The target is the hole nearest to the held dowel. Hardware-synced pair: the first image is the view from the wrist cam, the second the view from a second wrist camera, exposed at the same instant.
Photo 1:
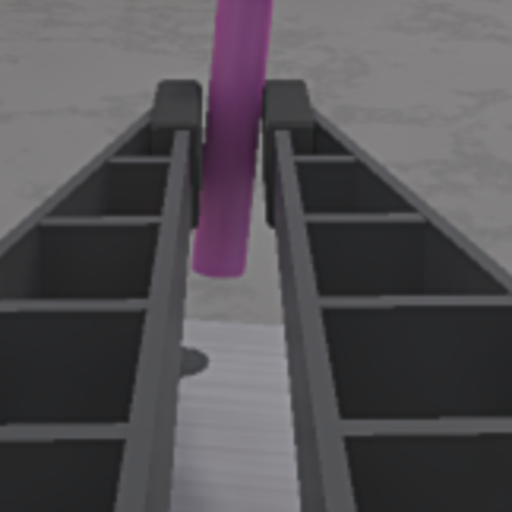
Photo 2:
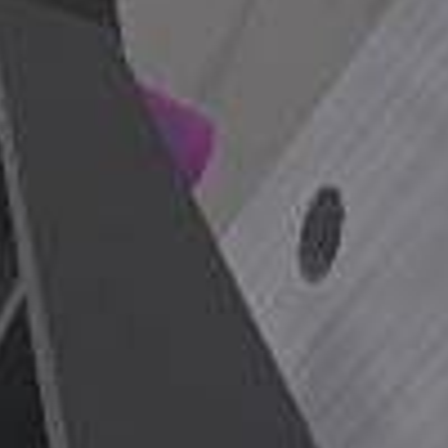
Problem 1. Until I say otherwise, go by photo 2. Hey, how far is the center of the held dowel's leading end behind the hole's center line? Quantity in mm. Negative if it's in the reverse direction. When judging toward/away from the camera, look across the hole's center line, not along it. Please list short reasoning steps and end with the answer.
Photo 2: tip at (193, 158), hole at (320, 233)
Photo 1: tip at (218, 269), hole at (178, 362)
Let g be the gap along the axis, d the offset away from photo 2's camera, and s the offset downward in photo 2
s ≈ -2.7 mm
In photo 2 it looks 12.1 mm out along the axis: 0.91 g + 0.41 d = 12.1
In photo 1 it looks 5.8 mm across the axis (right is positive): -0.54 d - 0.84 s = 5.8
Solving: g = 16.2 mm, d = -6.5 mm
So: -6.5
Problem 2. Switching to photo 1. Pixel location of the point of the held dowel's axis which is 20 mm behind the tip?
(232, 129)
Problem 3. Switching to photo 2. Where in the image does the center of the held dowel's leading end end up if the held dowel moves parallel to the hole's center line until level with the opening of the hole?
(357, 214)
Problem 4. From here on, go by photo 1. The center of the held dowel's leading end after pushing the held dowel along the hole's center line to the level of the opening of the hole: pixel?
(219, 374)
